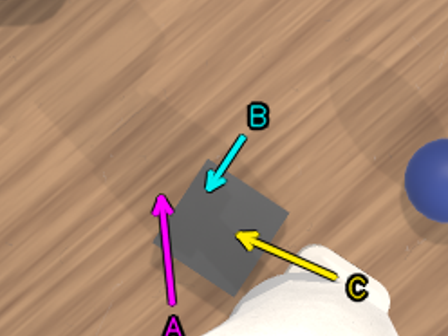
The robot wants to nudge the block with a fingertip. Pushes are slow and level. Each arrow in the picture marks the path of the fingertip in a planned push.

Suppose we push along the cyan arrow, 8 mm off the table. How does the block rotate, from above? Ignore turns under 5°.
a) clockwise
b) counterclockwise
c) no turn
b

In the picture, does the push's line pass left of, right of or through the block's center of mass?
Left of it

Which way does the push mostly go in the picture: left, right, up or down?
down

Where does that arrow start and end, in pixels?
From [242, 137] to [209, 188]
